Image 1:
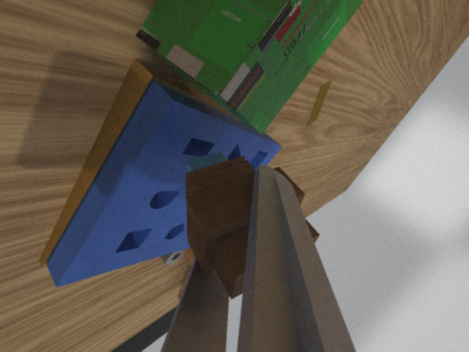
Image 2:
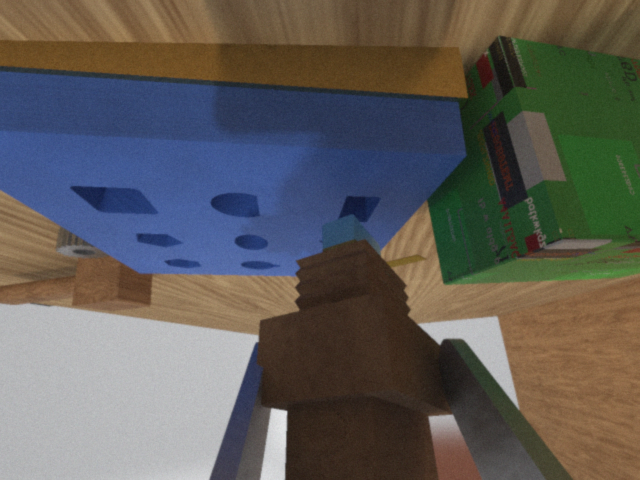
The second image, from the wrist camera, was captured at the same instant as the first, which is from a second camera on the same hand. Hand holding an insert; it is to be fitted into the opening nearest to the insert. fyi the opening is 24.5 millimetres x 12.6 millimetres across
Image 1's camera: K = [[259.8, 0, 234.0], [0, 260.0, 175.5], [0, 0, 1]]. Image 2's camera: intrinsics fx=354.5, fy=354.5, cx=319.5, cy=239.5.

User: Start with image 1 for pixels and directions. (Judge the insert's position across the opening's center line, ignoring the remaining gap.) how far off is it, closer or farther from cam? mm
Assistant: closer, 2 mm
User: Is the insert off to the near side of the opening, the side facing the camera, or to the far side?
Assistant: near
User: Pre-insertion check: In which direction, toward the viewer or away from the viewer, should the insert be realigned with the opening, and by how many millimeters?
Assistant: Away from the viewer, 2 mm
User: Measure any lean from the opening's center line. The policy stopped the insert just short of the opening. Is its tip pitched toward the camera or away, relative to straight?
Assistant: Its tip is pitched away from the camera.
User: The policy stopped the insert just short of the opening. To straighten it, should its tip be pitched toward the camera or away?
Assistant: Its tip should be pitched toward the camera.
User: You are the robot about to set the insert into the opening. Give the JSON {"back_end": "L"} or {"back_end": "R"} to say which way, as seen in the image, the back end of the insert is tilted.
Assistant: {"back_end": "L"}
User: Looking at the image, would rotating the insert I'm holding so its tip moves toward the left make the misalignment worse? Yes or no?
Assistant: No
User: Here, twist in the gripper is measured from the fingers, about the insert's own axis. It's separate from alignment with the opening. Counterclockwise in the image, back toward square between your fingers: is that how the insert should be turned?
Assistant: No
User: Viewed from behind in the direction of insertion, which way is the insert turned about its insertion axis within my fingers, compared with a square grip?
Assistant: Anticlockwise
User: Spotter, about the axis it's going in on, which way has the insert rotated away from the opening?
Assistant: Counterclockwise
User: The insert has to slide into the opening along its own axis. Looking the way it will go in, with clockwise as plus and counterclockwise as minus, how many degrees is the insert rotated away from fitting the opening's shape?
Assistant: -36°
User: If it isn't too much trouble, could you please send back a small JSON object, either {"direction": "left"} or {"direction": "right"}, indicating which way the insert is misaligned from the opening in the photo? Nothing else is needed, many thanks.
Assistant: {"direction": "left"}
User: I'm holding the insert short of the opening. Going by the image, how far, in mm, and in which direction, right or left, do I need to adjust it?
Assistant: 4 mm, right
